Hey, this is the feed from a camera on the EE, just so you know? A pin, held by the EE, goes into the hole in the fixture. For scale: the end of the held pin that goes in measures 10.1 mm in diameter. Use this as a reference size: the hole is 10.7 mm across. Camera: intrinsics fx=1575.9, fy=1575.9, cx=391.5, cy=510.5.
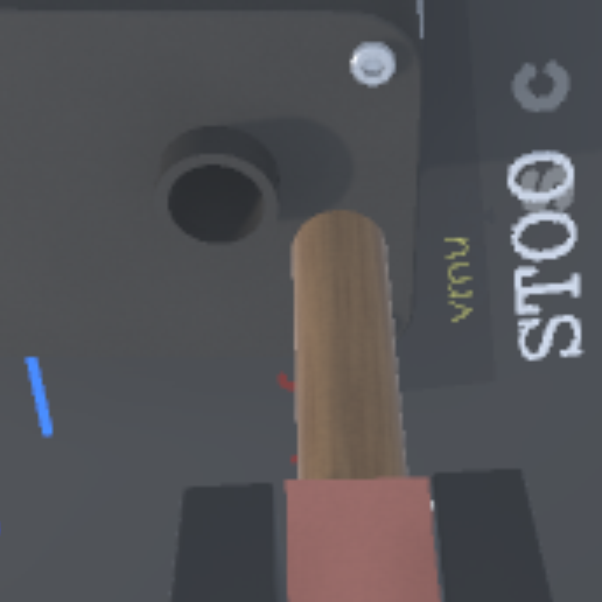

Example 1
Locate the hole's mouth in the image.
(216, 205)
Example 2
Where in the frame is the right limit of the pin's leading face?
(385, 250)
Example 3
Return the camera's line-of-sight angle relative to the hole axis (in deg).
37°
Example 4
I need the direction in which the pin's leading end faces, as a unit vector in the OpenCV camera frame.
[-0.06, -0.71, 0.70]
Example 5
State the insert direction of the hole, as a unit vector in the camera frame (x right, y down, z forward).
[-0.03, -0.74, 0.67]
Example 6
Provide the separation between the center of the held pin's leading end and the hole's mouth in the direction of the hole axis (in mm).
7.7 mm
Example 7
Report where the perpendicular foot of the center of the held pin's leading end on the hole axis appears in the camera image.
(212, 248)
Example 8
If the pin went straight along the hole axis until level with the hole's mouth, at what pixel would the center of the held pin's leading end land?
(339, 205)
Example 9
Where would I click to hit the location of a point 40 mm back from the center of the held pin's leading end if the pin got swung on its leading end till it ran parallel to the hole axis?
(341, 527)
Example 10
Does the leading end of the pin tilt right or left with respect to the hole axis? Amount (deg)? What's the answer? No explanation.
left, 2°
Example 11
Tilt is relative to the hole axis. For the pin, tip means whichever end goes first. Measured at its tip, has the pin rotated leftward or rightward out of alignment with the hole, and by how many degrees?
Leftward, 2°
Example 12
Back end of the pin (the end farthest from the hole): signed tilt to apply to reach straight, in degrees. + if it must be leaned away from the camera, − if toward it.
2°
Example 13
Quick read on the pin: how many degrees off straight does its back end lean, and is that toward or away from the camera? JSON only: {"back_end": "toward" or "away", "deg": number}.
{"back_end": "toward", "deg": 2}
